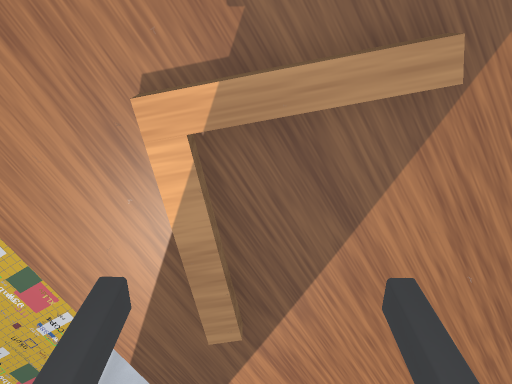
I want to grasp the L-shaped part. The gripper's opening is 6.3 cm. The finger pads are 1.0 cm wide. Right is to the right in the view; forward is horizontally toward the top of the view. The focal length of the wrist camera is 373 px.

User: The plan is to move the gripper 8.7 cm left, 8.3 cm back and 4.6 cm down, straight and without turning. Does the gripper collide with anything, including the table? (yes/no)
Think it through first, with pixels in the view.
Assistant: Path of the gripper's tip: (256, 290) to (65, 371)
Height above the table: 10.4 cm to 5.8 cm
Nothing is in the way.
Answer: no

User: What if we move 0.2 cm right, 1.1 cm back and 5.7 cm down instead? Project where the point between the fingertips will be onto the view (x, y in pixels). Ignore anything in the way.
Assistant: (261, 221)

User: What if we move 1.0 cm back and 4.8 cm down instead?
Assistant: (256, 228)
